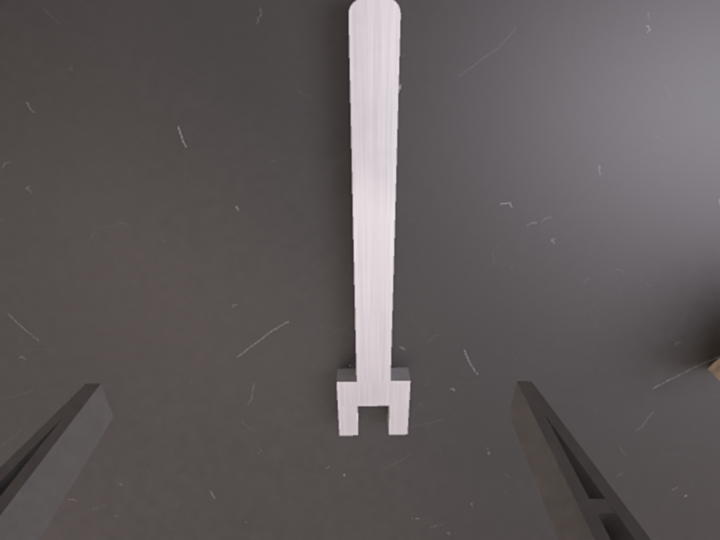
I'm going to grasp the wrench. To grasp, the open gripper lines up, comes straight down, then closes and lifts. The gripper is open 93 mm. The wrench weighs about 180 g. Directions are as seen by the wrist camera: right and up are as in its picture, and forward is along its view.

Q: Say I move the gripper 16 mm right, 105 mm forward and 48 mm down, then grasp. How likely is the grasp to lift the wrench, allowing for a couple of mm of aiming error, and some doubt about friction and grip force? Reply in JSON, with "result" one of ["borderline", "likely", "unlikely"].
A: {"result": "borderline"}

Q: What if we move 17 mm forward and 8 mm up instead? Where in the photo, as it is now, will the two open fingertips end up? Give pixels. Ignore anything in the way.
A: [144, 350] and [490, 348]
